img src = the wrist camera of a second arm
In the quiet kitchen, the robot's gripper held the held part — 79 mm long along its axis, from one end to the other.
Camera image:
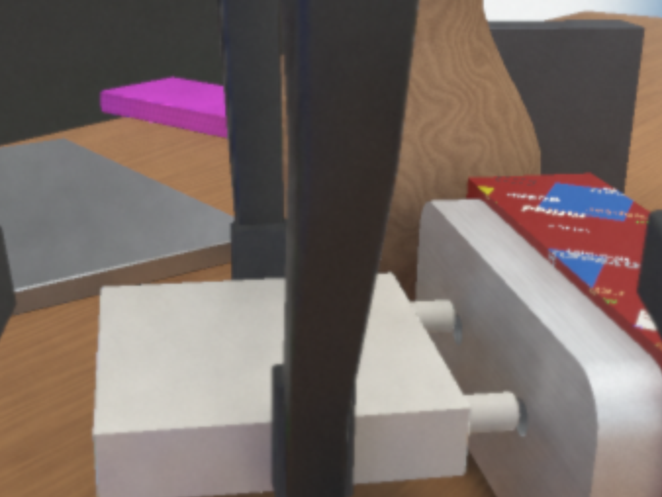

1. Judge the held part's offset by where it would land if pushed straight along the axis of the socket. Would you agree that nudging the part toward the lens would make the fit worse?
Yes

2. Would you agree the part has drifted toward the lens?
Yes

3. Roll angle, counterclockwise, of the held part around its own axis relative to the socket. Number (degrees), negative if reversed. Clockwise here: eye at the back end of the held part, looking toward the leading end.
-3

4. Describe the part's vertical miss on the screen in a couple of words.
Too far up

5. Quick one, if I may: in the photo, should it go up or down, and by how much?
Down, 2.2 mm
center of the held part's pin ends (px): [480, 359]
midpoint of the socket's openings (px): [486, 369]
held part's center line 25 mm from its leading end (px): [364, 366]
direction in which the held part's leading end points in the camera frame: [0.99, -0.04, 0.16]
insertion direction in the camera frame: [0.99, -0.04, 0.16]
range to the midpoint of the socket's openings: 22.3 cm
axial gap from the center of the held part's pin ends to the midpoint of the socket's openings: 2.3 mm
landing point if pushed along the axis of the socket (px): [490, 358]
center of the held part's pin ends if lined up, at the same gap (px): [476, 370]
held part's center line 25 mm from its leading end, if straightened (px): [364, 366]
